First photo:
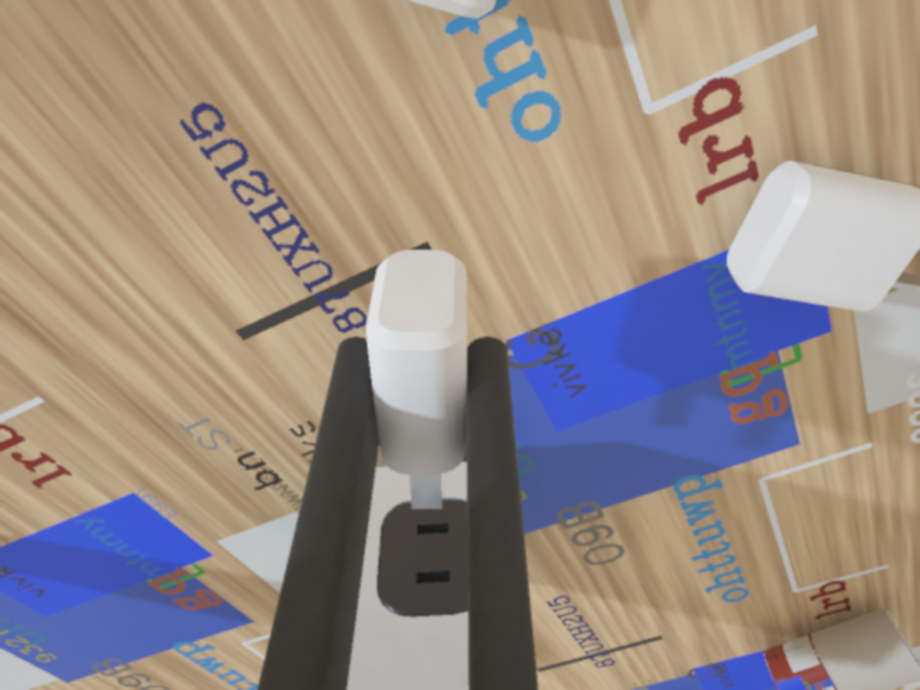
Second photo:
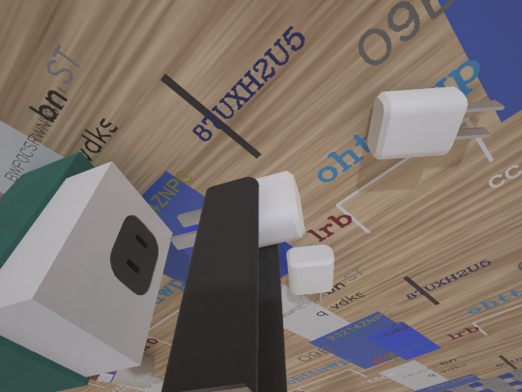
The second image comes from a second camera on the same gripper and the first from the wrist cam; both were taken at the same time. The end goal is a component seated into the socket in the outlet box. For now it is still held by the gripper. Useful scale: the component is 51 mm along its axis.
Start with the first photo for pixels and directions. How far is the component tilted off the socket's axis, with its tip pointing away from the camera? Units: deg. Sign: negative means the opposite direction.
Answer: 2
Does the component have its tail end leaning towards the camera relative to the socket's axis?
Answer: Yes
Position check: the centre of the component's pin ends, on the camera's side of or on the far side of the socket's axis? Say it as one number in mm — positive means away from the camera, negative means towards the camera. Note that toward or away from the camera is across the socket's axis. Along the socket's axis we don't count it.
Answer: 5.7
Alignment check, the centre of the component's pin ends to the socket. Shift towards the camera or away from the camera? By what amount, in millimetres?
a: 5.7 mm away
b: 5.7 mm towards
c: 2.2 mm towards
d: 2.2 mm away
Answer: b
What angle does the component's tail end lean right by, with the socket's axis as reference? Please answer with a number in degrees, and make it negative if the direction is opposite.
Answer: 2
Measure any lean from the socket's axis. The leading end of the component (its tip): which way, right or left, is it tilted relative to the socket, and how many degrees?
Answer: Left, 2°
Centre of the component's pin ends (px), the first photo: (428,483)
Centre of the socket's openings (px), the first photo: (432,552)
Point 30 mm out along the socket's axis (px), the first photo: (422,462)
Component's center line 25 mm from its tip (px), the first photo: (424,400)
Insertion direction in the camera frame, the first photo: [0.04, 0.79, 0.61]
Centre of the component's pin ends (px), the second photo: (177,232)
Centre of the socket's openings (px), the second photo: (137,253)
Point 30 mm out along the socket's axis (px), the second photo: (203,233)
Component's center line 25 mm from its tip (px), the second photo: (233,217)
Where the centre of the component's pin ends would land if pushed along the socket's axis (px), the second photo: (141,243)
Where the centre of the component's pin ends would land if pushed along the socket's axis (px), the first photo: (433,531)
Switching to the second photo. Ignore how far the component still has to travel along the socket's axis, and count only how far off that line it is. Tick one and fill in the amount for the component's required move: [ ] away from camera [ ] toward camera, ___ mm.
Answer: Toward camera, 4.4 mm
